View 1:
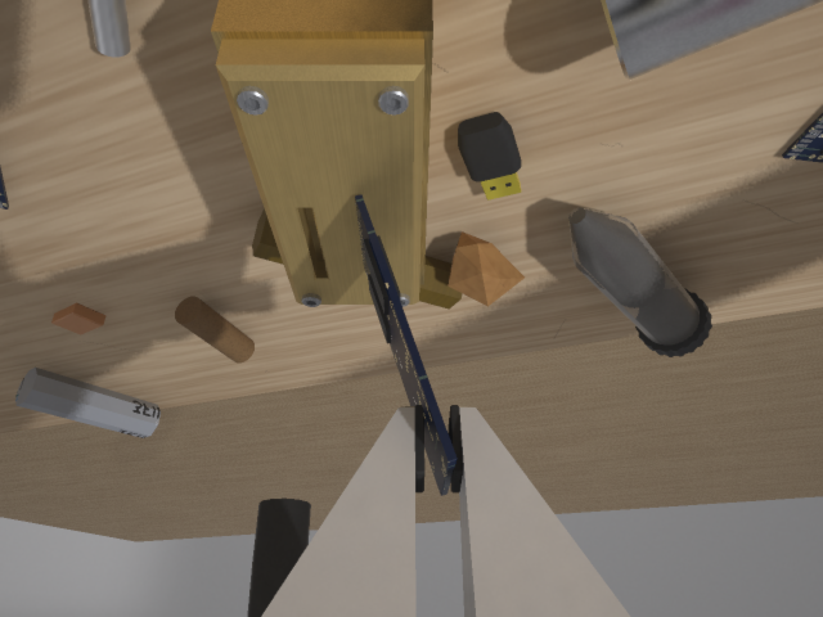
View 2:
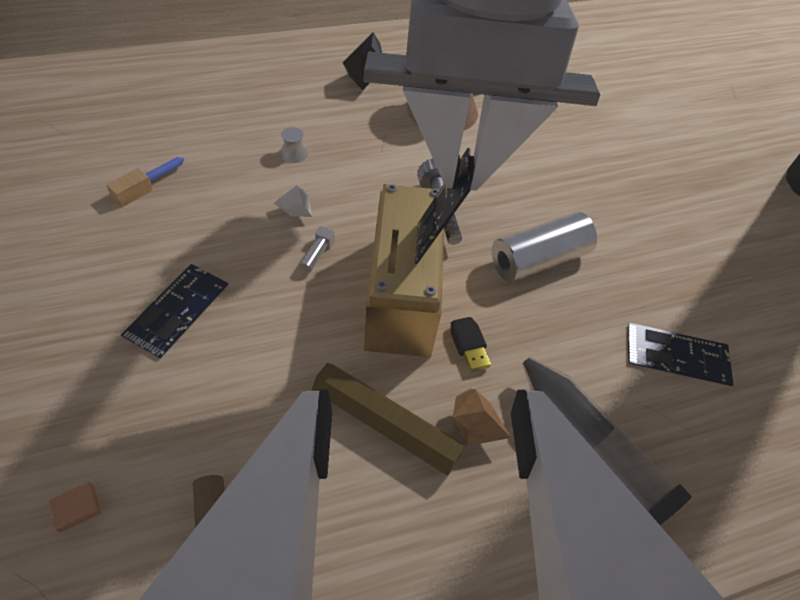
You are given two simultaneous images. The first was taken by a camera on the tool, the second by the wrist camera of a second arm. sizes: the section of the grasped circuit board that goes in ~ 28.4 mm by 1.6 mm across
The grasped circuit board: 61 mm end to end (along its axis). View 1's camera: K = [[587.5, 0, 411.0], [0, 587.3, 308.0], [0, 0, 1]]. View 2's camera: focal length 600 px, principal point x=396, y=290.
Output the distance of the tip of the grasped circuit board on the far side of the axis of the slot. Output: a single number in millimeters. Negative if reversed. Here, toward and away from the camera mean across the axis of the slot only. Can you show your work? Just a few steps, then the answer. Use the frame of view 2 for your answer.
View 2: tip at x=417, y=243, slot at x=393, y=250
View 1: tip at x=362, y=233, slot at x=314, y=247
Let g be the gap along the axis, d the offset away from view 2's camera, and s the offset to the right in view 2
s ≈ 12.3 mm
In view 2 it looks 5.3 mm out along the axis: 0.64 g + 0.77 d - 0.02 s = 5.3
In view 1 it looks -4.6 mm out along the axis: 0.82 g - 0.56 d - 0.09 s = -4.6
Solving: g = 0.4 mm, d = 6.9 mm
=> 6.9

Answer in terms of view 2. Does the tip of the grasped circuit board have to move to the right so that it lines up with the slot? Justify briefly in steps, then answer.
Tip at x=417, y=243, slot at x=393, y=250
Gap along the axis ≈ 0.5 mm
Pushed straight in, it lands at x=417, y=244
Its miss has a component of 22.7 px to the right
Scale that way ≈ 1.85 px/mm
Offset = 22.7 / 1.85 = 12.3 mm
=> no

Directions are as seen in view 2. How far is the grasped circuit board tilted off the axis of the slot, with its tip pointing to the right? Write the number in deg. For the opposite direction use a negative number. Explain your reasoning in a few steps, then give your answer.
Tip at x=417, y=243
50 mm back along its center line: x=459, y=183
If it were straight, that would be at x=427, y=175
The difference has a component of 32.2 px to the right
At about 2.09 px/mm, that's 32.2 / 2.09 = 15.4 mm
Its back end leans asin(15.4 / 50) = 18° that way, so its tip points to the left
=> -18
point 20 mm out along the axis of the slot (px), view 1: x=307, y=318
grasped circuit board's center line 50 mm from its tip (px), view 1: x=430, y=428
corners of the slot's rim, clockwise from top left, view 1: x=297, y=208, x=311, y=208, x=328, y=279, x=316, y=279
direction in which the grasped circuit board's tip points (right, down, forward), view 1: [-0.31, -0.83, 0.46]
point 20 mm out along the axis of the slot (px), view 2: x=396, y=225
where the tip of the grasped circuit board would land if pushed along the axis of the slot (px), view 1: x=362, y=231

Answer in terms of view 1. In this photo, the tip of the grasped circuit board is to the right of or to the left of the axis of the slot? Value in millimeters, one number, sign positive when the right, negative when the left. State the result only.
11.4

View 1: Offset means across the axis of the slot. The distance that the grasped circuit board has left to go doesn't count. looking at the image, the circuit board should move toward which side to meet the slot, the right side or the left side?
the left side
